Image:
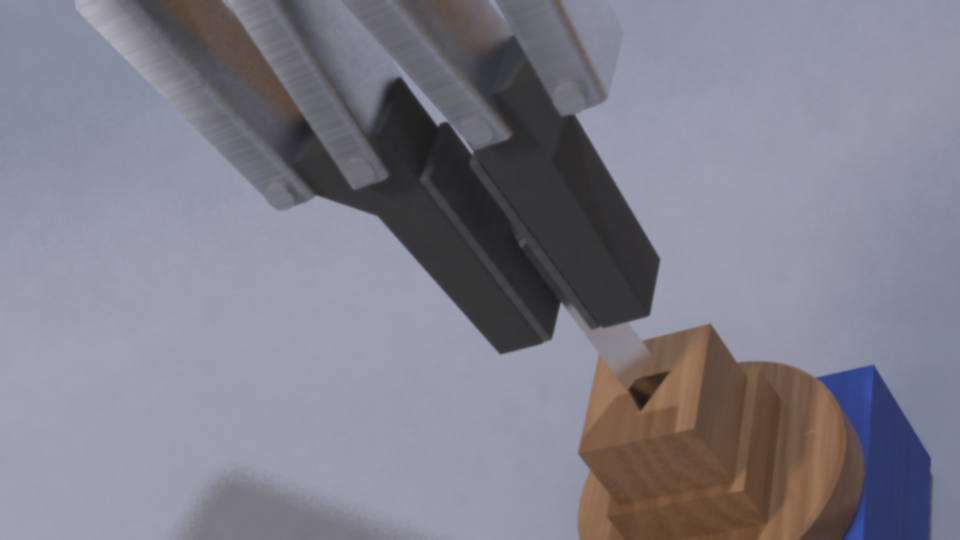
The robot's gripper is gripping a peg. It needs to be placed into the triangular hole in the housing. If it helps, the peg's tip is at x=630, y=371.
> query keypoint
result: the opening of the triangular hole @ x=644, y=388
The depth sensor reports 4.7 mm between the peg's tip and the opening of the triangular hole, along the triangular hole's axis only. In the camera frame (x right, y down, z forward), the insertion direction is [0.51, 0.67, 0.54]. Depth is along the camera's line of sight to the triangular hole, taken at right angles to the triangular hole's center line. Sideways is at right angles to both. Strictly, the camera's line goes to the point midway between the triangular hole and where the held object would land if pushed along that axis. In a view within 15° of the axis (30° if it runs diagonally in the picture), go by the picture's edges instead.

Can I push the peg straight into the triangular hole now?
Yes. It's lined up and straight, so push it straight in.

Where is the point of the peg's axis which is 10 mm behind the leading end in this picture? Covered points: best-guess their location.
x=602, y=332

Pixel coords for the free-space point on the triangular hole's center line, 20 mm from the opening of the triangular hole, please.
x=587, y=309

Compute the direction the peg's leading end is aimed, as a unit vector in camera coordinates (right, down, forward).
[0.51, 0.67, 0.54]

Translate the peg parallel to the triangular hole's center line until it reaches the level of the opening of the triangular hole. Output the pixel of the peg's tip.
x=643, y=389

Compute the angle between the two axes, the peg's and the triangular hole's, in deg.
0
